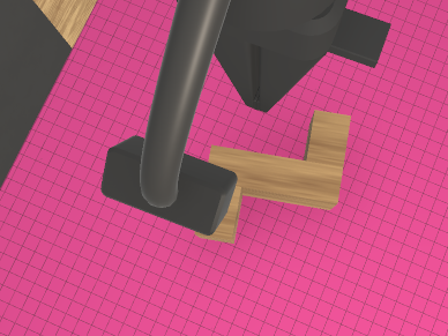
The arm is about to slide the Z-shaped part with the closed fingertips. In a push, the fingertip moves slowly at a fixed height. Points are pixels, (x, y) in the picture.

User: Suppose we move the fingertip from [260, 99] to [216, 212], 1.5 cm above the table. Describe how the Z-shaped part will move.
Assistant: It slides, and turns counterclockwise by about 40° (seen from above).
